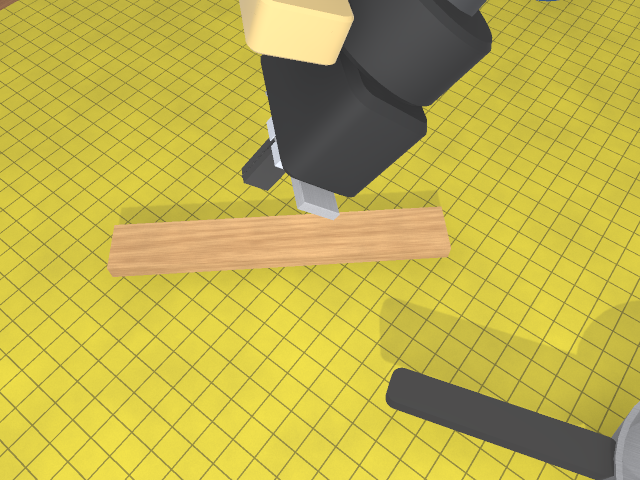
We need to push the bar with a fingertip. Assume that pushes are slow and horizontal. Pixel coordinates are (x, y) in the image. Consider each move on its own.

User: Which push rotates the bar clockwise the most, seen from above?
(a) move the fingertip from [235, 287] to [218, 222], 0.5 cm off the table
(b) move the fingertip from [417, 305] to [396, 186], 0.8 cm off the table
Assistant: (a)

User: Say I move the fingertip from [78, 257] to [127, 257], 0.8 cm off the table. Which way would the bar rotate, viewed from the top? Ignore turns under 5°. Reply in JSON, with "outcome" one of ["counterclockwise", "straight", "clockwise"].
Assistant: {"outcome": "straight"}

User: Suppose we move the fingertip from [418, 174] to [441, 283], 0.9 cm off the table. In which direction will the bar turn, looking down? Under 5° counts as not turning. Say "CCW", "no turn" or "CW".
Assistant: CW

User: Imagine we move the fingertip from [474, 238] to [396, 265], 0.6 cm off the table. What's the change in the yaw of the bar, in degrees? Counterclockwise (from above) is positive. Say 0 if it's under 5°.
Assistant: -7

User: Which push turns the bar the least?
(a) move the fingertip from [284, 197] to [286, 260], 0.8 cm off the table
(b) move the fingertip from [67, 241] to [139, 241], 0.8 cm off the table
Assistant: (b)
